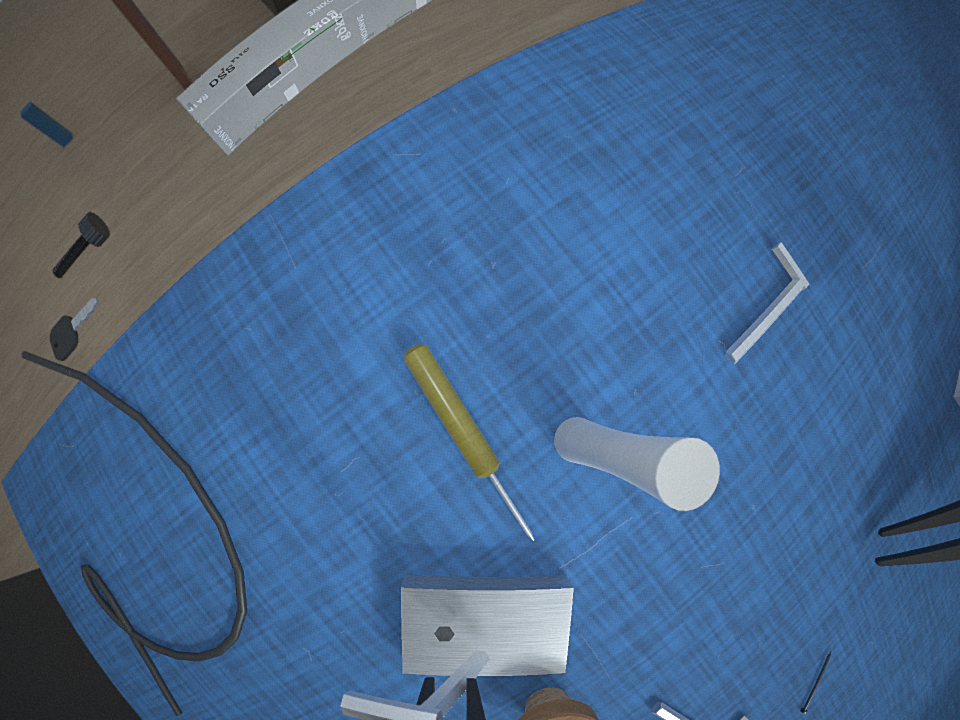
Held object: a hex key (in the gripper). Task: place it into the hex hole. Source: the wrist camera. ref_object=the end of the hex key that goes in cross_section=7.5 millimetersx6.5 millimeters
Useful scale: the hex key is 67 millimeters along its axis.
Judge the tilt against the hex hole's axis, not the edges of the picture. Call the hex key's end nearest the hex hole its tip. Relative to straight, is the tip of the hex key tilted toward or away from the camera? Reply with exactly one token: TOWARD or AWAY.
AWAY
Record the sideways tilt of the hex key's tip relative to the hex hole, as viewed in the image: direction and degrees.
Right, 15°
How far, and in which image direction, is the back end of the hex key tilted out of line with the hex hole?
15° to the left
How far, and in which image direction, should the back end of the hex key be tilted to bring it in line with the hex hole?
15° to the right
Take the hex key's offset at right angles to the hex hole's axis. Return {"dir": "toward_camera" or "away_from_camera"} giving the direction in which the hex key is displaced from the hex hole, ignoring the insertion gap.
{"dir": "away_from_camera"}
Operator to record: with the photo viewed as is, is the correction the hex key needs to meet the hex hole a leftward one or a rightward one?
Leftward
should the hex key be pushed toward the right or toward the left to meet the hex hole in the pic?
toward the left
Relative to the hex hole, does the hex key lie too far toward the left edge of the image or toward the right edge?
It lies too far toward the right edge.
